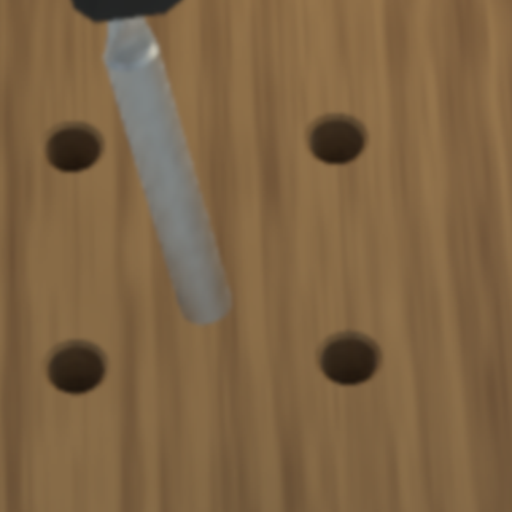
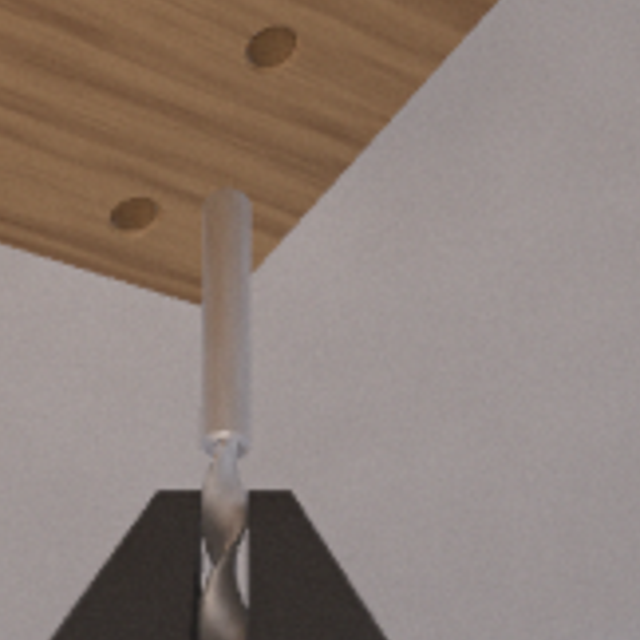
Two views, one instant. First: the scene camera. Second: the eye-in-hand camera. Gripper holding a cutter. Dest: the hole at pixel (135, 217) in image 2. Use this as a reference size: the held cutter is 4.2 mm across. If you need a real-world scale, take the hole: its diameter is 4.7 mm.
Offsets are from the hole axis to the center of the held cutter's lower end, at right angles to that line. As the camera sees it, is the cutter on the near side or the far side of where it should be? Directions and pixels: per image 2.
the near side
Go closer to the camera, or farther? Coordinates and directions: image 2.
Farther.
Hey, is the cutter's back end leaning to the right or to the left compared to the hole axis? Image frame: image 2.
left
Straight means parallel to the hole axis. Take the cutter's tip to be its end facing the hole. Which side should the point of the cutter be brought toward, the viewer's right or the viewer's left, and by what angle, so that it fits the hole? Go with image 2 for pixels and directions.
The viewer's left, 16°
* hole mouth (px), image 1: (75, 367)
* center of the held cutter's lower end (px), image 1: (207, 309)
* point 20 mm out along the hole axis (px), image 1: (65, 226)
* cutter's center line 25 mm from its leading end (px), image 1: (138, 78)
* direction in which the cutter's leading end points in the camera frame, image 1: [0.19, 0.71, 0.68]
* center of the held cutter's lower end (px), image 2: (227, 200)
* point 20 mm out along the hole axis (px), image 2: (190, 369)
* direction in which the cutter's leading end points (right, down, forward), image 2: [0.00, -0.82, 0.57]
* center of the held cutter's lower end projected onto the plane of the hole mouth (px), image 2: (202, 140)
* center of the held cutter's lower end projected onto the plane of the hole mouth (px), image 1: (208, 366)
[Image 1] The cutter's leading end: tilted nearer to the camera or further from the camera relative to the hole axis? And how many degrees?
nearer, 13 degrees
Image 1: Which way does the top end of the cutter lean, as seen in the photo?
Left
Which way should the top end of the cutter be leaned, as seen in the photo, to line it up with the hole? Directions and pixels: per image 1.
Right
